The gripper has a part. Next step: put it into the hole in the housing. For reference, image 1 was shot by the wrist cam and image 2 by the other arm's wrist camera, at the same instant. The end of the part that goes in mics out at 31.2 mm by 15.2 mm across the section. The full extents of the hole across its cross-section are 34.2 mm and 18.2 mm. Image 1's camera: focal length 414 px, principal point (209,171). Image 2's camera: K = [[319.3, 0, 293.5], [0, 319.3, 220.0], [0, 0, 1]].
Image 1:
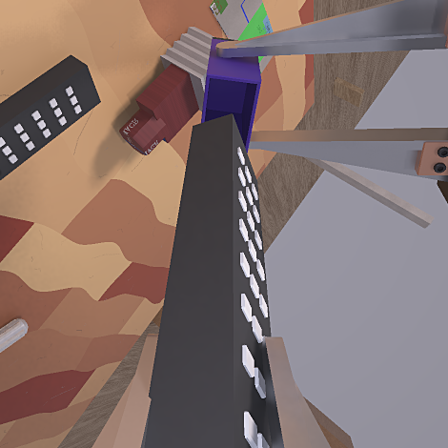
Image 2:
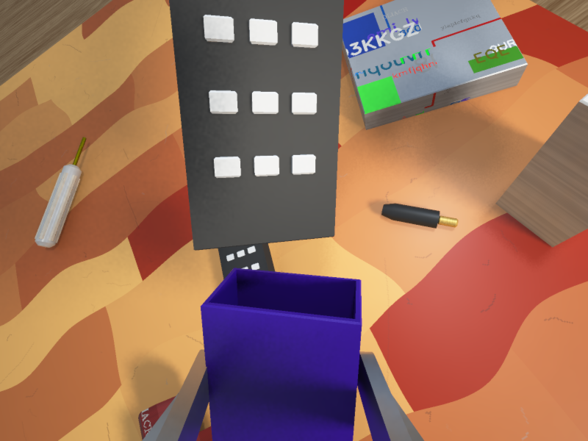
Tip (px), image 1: (226,154)
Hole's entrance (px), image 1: (227,121)
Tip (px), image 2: (262,232)
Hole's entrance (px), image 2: (287,290)
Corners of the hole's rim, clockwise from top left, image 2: (236,269), (356,280), (355,319), (208,302)
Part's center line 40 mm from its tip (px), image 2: (256,47)
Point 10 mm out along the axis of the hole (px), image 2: (287,254)
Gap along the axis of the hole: 0.015 m
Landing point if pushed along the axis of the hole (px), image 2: (263,289)
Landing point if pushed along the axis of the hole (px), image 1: (227,134)

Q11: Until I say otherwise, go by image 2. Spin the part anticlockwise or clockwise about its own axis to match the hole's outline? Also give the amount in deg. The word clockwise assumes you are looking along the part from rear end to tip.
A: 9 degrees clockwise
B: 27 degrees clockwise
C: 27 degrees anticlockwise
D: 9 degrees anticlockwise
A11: B

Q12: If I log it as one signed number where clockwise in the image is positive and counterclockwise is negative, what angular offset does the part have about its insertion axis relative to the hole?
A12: -27°

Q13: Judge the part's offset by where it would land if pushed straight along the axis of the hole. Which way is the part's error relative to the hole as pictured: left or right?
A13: Left

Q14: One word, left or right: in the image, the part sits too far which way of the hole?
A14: left

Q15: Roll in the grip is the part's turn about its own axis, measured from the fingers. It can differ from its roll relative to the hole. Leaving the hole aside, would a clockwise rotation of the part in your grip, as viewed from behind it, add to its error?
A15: No

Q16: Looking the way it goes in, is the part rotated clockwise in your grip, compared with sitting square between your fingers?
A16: No

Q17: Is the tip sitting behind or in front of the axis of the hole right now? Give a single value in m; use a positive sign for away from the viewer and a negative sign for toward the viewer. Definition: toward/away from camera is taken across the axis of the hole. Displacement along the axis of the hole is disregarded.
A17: 0.001

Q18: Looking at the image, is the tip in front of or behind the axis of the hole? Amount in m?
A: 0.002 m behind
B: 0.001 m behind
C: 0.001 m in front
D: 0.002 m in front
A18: B

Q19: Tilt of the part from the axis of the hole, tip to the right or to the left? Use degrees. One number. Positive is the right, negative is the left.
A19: 0

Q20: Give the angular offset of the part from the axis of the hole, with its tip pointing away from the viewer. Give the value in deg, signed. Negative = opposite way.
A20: 0
